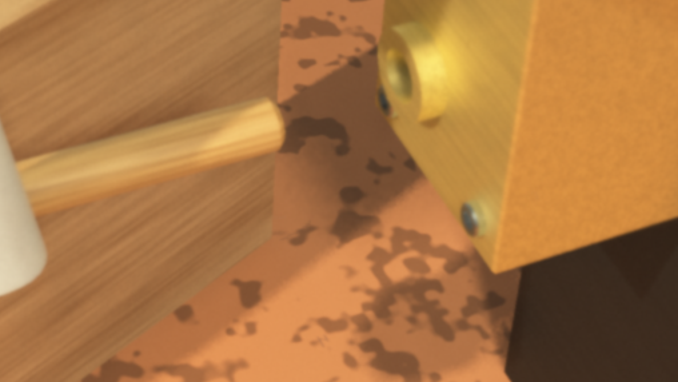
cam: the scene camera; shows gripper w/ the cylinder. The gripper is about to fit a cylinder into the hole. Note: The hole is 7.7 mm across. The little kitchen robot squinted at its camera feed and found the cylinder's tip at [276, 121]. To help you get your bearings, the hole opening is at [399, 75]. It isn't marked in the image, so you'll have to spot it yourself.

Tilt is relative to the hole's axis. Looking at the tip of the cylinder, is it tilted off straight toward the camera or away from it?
Toward
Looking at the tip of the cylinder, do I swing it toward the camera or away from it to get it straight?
Away
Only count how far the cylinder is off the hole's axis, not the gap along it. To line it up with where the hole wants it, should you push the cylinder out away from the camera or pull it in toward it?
Pull in
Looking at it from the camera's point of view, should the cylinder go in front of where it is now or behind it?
front
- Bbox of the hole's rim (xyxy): [386, 47, 412, 104]
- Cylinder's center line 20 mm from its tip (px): [131, 161]
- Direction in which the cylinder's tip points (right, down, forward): [0.91, -0.26, 0.33]
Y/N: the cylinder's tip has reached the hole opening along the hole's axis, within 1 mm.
No
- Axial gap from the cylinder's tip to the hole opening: 17.7 mm
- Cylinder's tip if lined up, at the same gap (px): [277, 108]
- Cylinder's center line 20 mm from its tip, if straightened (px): [132, 160]
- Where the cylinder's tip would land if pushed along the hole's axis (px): [398, 89]
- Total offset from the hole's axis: 2.3 mm
